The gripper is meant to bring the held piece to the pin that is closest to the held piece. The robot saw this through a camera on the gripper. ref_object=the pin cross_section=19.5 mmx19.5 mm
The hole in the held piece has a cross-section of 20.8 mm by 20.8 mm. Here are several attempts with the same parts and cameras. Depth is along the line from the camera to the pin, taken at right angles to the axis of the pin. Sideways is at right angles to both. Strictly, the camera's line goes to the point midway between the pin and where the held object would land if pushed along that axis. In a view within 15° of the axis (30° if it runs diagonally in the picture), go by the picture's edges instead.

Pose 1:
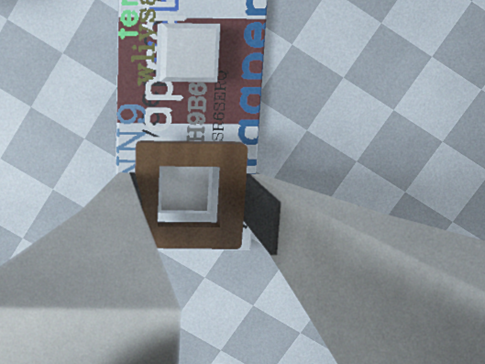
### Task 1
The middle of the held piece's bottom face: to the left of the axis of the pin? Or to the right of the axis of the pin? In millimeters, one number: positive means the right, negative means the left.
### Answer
0.0
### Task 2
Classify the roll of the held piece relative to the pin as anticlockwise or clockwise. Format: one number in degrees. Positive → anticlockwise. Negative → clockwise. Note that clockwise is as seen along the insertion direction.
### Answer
0
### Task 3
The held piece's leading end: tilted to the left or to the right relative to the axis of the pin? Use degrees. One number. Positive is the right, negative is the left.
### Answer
0
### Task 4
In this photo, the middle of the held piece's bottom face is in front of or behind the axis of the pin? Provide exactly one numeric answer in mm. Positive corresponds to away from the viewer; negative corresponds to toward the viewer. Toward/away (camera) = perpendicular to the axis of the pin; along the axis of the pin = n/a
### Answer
0.0
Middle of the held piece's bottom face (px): (187, 192)
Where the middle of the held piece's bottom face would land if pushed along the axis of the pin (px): (185, 188)

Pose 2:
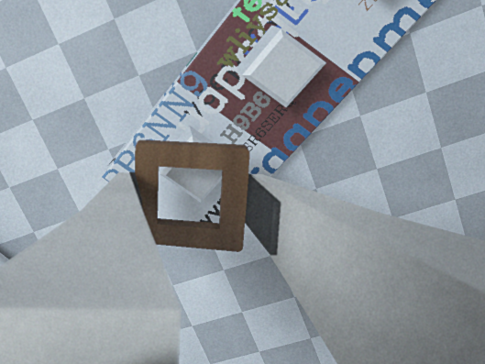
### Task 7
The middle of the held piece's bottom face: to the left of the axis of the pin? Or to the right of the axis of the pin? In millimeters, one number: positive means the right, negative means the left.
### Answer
-4.3
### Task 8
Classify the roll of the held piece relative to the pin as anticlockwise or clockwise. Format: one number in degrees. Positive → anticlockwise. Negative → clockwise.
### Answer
36
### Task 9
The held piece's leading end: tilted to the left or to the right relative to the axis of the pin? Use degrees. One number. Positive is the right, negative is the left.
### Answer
4
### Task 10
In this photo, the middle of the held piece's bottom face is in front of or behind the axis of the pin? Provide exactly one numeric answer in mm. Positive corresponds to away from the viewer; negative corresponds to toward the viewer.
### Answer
0.5
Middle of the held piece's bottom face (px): (189, 192)
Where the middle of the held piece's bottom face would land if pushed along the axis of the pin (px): (185, 174)

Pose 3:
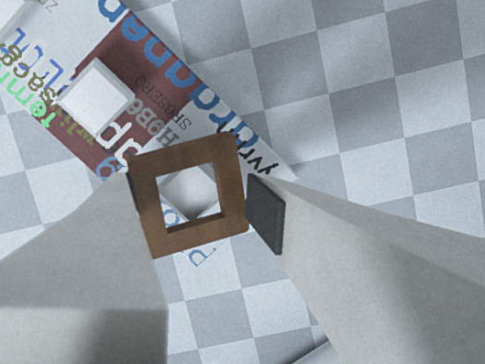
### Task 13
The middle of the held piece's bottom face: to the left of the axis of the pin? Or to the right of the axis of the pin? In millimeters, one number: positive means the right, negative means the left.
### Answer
-1.5
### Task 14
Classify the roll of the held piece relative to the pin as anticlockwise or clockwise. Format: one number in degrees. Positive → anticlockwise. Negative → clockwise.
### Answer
-34
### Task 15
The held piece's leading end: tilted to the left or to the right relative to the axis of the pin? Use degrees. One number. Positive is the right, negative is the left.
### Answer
-11
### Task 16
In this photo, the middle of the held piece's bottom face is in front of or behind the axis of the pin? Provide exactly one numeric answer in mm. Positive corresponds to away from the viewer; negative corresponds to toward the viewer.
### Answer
-2.5
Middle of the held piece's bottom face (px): (187, 192)
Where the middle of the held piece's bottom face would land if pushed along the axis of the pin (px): (185, 187)

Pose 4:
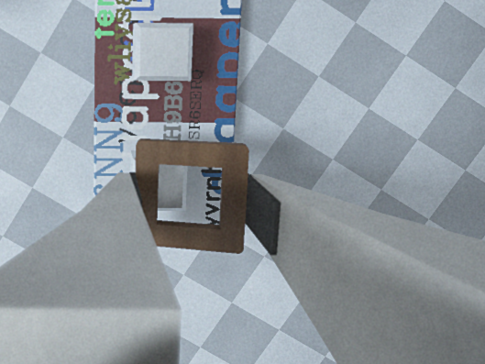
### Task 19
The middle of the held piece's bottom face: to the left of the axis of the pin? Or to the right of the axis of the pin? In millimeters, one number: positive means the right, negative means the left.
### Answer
7.9
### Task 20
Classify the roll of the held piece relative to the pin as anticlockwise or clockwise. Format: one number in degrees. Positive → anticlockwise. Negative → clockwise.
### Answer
0
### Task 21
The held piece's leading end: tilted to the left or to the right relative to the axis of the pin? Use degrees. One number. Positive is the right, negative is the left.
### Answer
8
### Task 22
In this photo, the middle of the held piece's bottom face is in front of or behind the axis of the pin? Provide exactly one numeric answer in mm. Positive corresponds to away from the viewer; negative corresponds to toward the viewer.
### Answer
4.3
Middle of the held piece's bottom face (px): (189, 192)
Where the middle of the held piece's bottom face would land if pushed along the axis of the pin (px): (185, 186)

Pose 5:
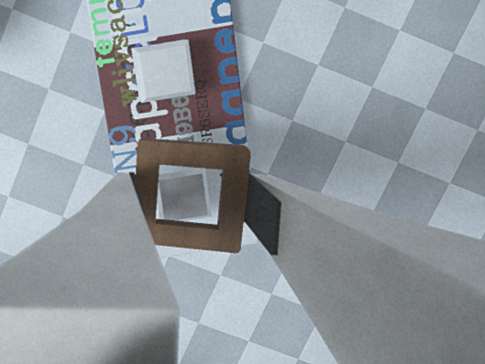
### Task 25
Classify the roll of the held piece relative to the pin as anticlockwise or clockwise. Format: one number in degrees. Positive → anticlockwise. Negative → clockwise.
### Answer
-12
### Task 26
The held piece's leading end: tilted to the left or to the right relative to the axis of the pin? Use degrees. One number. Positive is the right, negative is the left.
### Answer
8
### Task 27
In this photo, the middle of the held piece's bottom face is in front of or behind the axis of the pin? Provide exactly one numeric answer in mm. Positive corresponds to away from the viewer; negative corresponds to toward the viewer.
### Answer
-5.7
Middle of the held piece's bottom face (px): (188, 192)
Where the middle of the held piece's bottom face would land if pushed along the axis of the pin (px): (182, 181)

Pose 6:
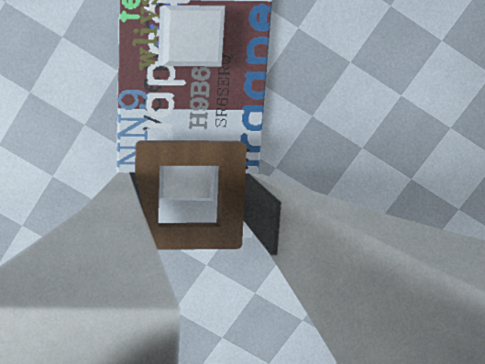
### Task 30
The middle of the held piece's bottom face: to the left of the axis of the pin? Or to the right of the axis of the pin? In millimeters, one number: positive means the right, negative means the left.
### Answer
-3.0
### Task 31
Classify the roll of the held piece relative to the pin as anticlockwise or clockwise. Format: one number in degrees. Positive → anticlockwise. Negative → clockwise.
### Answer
0
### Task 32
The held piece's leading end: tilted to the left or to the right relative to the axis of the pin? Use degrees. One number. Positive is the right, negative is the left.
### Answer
-4
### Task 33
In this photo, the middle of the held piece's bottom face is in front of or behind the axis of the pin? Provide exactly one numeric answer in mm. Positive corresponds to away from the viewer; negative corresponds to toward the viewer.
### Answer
4.6
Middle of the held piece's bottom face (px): (187, 192)
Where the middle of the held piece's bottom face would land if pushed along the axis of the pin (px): (186, 190)

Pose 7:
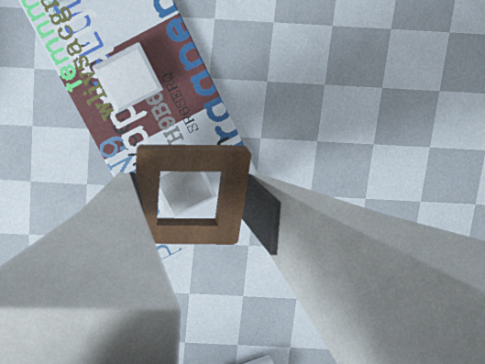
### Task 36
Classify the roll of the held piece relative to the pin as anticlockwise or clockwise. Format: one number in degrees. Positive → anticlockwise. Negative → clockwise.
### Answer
-28
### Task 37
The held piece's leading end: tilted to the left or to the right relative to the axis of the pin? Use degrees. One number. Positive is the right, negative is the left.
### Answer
6
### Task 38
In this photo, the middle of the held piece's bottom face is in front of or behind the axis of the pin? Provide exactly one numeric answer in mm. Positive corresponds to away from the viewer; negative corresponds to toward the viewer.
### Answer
-5.2
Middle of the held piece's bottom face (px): (187, 192)
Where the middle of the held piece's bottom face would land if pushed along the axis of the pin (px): (178, 176)

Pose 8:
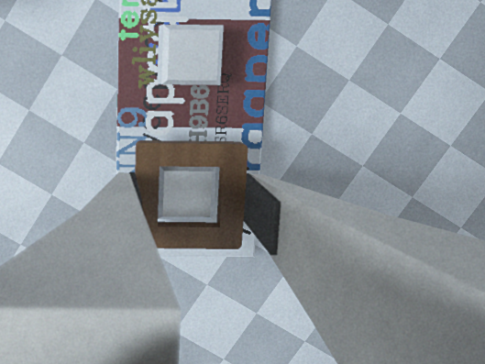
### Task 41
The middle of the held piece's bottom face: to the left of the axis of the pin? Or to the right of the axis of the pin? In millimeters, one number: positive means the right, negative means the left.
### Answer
0.3
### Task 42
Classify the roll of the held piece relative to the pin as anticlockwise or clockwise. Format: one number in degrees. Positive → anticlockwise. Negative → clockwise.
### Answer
0
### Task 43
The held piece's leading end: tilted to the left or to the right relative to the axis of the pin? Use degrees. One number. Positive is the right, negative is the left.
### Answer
0
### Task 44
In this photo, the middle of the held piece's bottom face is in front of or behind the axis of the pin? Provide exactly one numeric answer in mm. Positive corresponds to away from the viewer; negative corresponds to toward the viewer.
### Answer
-0.5
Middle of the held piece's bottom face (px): (187, 192)
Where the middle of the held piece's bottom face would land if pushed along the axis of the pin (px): (187, 192)
